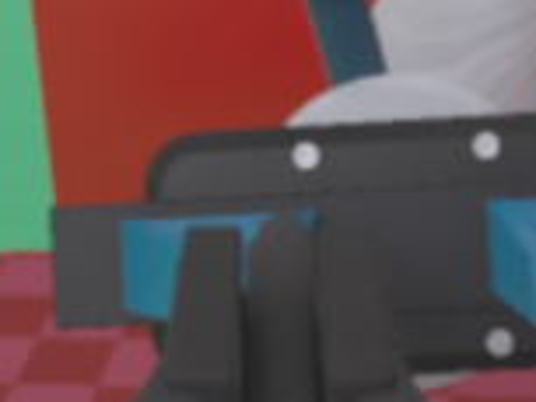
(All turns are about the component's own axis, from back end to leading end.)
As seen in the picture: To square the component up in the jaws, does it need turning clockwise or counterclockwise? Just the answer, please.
clockwise

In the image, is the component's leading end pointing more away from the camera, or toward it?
away

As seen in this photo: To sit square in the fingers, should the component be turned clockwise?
yes

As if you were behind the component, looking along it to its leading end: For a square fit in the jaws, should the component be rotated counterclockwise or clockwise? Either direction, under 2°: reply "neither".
clockwise
